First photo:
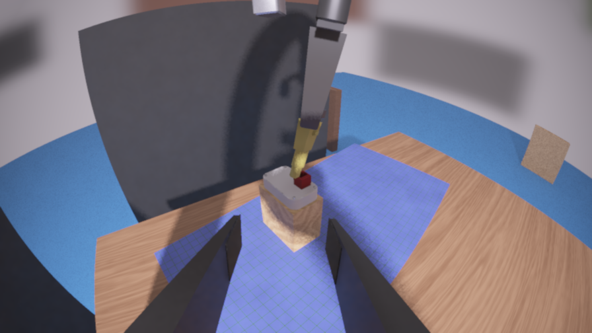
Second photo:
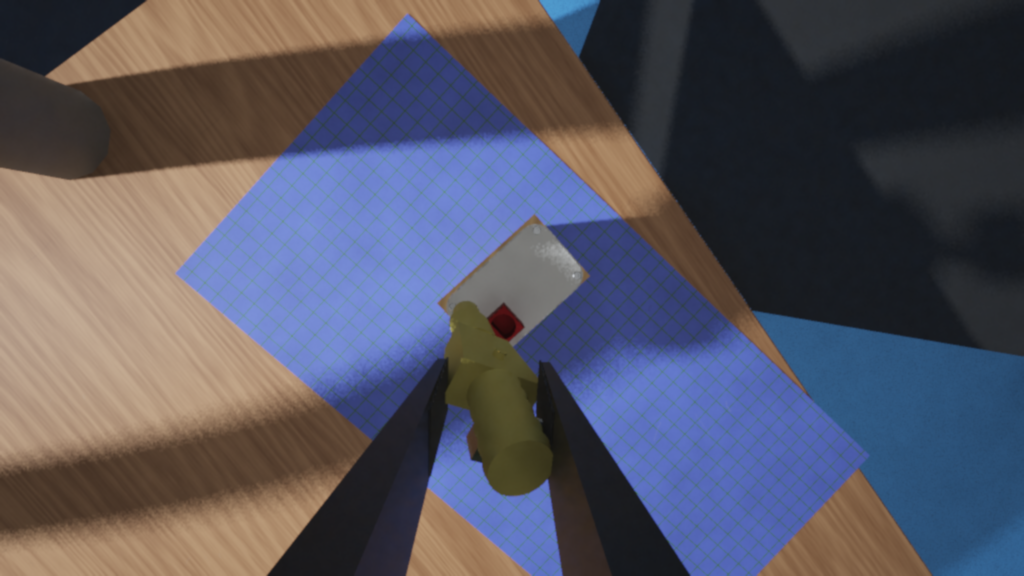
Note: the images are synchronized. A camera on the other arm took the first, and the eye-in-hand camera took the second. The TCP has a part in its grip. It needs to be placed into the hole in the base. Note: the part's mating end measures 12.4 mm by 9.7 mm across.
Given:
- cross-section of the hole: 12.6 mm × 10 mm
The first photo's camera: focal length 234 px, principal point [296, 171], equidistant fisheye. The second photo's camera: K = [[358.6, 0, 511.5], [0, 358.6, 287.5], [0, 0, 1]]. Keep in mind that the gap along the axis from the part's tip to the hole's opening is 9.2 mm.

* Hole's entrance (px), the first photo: [302, 174]
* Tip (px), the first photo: [294, 176]
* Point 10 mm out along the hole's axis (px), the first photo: [302, 167]
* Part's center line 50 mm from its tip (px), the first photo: [306, 134]
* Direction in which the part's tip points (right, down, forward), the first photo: [-0.26, 0.90, 0.34]
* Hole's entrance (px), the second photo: [503, 326]
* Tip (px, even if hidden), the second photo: [465, 312]
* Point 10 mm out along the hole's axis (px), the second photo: [503, 330]
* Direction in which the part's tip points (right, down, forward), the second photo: [-0.25, -0.31, 0.92]
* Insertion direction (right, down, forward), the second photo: [-0.04, -0.06, 1.00]
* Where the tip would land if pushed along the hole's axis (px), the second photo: [467, 310]
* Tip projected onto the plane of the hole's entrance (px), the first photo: [294, 183]

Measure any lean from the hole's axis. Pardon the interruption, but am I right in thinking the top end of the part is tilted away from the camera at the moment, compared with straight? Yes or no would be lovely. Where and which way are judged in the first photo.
Yes

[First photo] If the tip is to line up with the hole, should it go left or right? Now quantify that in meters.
Right, 0.0091 m

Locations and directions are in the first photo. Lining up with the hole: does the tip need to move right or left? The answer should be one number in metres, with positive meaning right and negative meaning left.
0.0091

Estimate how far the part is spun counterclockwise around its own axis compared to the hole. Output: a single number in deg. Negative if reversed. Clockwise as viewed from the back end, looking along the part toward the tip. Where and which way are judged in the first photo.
21

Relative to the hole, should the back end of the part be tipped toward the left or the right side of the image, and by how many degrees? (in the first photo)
Toward the left side, 15 degrees

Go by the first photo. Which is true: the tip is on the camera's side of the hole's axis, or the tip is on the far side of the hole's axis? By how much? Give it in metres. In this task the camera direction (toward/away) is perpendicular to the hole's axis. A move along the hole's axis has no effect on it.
Camera's side, 0.0173 m

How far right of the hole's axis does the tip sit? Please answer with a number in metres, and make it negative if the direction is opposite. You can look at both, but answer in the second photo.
-0.0177

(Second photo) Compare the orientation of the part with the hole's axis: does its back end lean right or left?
Right
